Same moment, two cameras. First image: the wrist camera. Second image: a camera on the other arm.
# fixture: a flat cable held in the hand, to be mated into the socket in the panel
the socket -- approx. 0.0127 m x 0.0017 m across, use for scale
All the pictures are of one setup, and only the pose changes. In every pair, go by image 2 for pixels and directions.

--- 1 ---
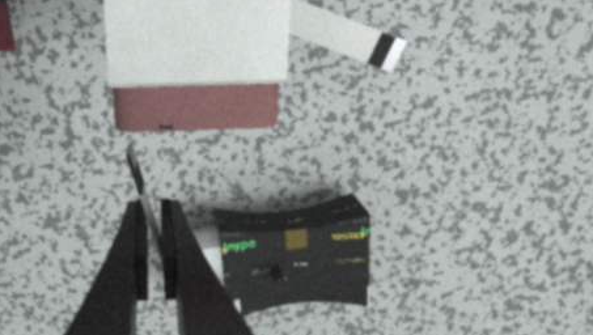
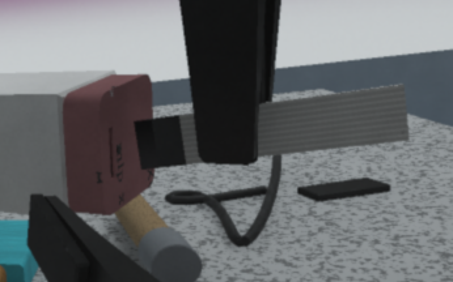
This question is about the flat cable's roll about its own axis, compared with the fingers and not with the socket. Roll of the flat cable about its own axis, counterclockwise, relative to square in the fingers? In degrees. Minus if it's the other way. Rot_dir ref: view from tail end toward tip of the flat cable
+1

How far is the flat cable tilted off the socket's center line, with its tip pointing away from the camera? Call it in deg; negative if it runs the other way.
-13

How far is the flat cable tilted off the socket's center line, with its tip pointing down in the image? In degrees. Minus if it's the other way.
+10

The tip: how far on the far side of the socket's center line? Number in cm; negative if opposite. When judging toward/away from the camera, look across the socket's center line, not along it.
-0.45
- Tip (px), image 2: (137, 145)

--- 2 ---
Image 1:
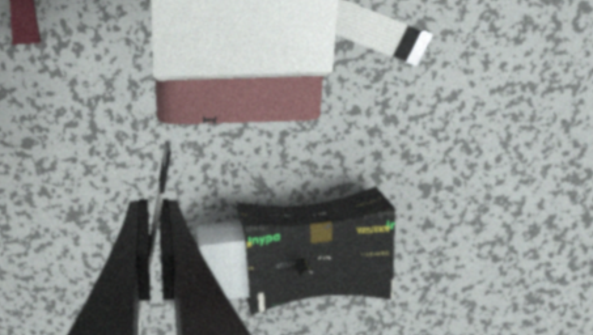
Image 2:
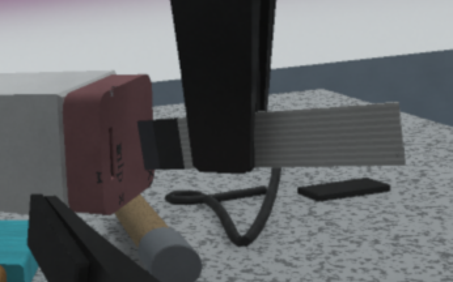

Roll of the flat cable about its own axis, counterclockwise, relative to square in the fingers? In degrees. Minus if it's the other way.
-1

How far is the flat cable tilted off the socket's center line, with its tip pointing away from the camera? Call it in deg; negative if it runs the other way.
+12

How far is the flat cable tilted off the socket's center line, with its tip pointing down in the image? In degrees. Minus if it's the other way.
+4

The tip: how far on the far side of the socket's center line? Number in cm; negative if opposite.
-0.45
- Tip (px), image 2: (141, 145)

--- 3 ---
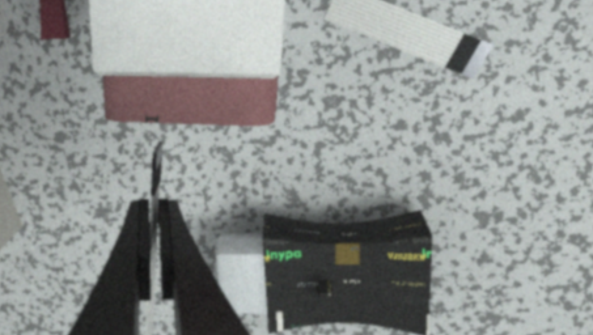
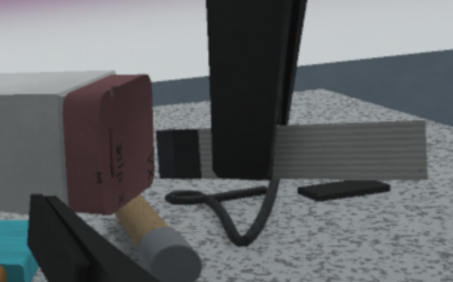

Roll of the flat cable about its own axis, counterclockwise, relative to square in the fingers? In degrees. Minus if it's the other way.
+8

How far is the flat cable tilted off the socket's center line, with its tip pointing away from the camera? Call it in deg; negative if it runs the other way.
+4

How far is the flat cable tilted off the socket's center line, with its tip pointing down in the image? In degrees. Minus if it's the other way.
+3

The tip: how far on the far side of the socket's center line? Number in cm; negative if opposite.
+0.22
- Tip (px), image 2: (158, 154)
